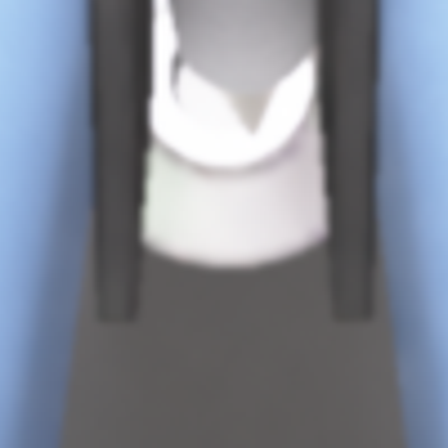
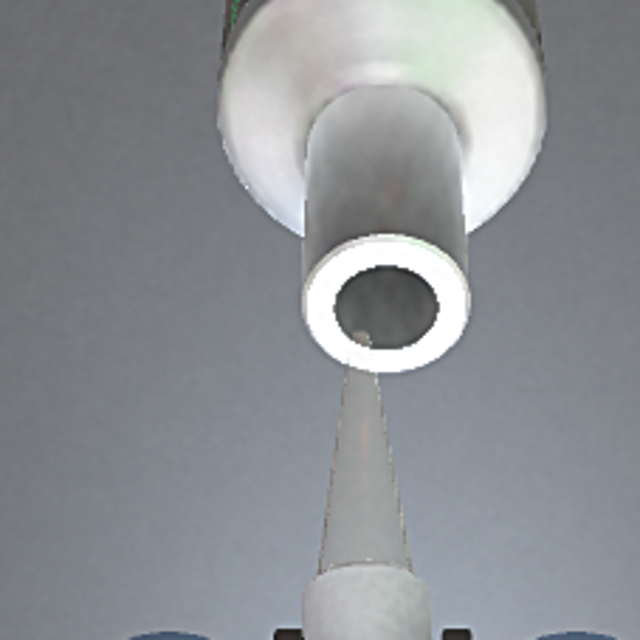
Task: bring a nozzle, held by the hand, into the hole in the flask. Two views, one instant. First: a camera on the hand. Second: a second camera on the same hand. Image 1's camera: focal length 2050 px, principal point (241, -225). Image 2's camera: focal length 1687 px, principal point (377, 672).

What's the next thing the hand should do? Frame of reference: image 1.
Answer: Tilt the nozzle's tail end 15° down in the image, pivoting on its tip. Move the nozzle 2.0 mm left and 4.1 mm up in the image. Then push it straight in.
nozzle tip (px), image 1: (252, 128)
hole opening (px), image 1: (224, 74)
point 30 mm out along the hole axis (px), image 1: (215, 44)
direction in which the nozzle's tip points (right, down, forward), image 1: [0.02, 0.44, 0.90]
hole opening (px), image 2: (386, 308)
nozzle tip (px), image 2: (359, 336)
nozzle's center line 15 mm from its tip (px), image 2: (363, 514)
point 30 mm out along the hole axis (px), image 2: (391, 591)
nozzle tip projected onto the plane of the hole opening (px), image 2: (359, 264)
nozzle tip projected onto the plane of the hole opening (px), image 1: (252, 132)
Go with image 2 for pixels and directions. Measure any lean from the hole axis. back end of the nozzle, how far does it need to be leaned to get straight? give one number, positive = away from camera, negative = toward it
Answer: -15°
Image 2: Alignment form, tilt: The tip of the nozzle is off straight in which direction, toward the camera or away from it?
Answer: The tip is off straight by 15° toward the camera.
